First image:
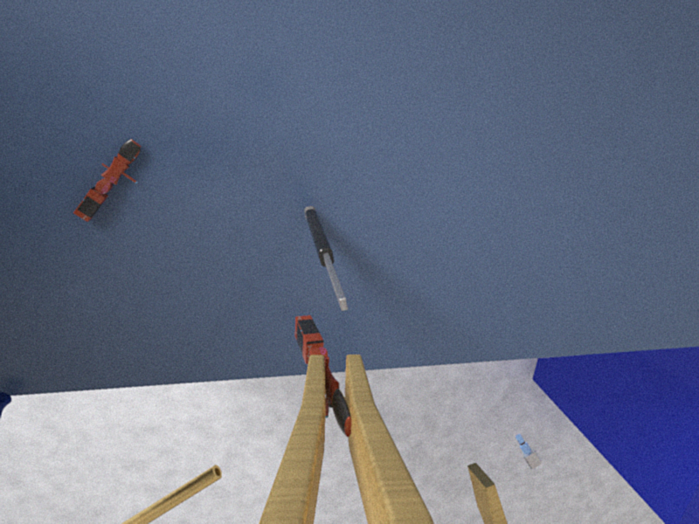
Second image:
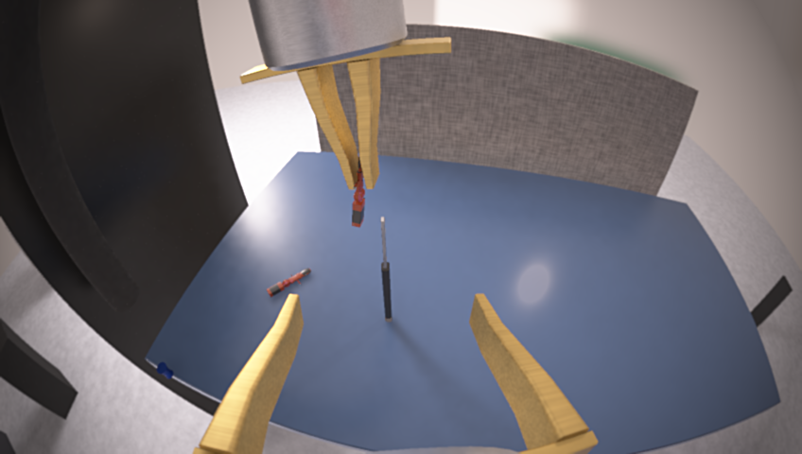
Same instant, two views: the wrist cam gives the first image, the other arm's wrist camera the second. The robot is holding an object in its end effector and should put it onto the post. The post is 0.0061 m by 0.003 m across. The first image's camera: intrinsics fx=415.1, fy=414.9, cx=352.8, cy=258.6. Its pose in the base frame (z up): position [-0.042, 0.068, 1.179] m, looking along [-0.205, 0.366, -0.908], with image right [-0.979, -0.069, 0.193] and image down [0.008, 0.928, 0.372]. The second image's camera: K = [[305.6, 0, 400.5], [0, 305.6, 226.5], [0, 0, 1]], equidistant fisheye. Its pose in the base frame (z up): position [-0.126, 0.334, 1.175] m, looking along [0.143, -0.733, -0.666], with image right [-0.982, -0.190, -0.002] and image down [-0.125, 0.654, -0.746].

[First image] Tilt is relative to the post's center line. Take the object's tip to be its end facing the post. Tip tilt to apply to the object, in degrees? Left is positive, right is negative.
-7.8°

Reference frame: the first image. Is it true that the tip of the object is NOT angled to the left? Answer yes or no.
no

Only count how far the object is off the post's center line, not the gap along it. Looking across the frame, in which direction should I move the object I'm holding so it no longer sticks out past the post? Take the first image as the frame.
To the right.

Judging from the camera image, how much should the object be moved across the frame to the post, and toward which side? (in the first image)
19.8 mm toward the right

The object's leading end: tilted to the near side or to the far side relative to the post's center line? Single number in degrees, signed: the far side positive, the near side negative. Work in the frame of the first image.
0.1

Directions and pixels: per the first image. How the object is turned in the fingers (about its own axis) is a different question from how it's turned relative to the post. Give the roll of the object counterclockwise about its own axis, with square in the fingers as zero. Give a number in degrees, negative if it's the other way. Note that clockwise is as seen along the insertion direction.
-2.1

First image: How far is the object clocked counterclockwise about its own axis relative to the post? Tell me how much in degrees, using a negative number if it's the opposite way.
-13.7

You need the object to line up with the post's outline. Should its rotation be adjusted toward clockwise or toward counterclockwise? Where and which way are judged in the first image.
It should be adjusted toward counterclockwise.

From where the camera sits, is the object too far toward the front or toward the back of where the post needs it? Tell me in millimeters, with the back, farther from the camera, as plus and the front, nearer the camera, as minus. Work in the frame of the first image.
+4.4 mm

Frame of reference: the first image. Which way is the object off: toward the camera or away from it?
Away from the camera, 4.4 mm.
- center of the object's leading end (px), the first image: (302, 325)
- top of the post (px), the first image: (343, 304)
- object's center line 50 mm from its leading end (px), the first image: (334, 396)
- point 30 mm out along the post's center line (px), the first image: (357, 342)
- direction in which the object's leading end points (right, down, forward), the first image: [-0.32, -0.33, 0.89]
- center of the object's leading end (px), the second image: (357, 222)
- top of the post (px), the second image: (382, 219)
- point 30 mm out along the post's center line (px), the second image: (381, 187)
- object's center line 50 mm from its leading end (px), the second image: (361, 167)
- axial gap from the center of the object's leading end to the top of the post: 0.0009 m
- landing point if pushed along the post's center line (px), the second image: (357, 223)
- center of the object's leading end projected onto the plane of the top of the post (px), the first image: (302, 324)

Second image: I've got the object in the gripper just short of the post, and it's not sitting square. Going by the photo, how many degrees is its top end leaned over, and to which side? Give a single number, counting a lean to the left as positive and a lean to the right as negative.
-7.8°

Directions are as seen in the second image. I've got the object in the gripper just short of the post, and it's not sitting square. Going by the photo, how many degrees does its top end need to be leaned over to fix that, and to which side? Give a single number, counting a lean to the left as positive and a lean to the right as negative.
7.8°
